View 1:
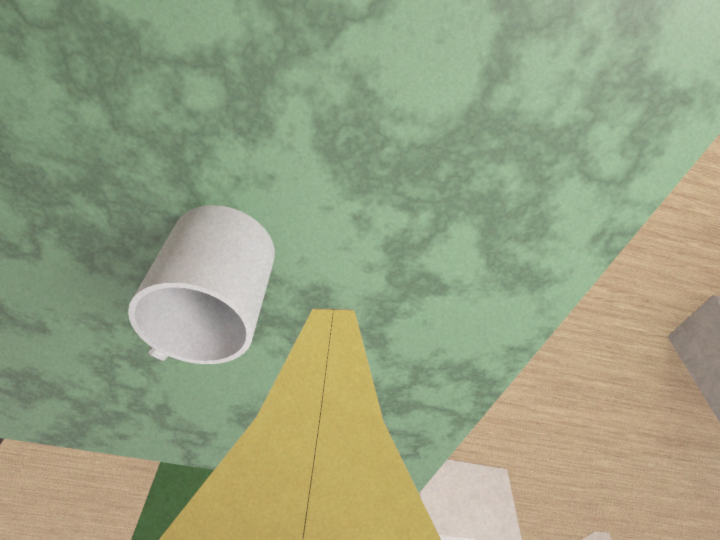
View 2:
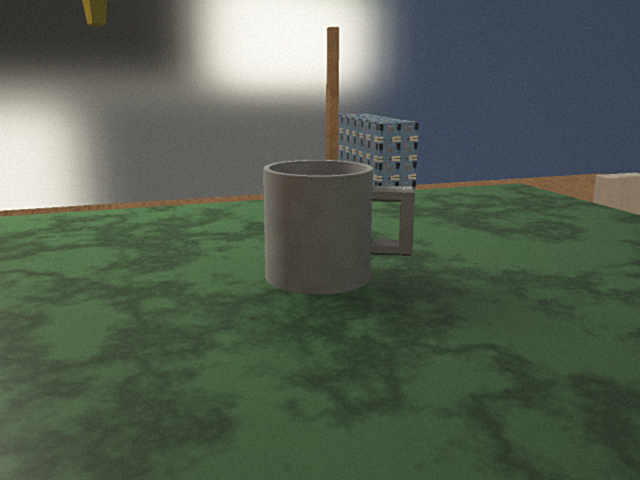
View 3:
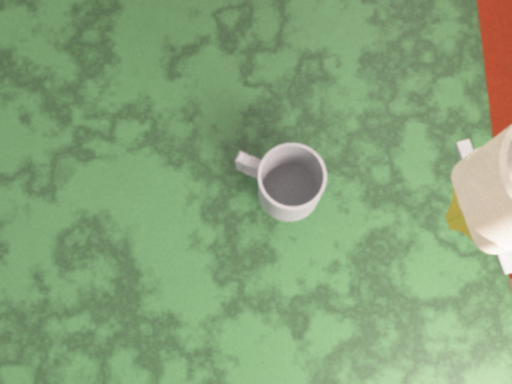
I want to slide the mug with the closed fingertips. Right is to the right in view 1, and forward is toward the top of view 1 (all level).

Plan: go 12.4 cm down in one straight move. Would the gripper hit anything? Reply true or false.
false
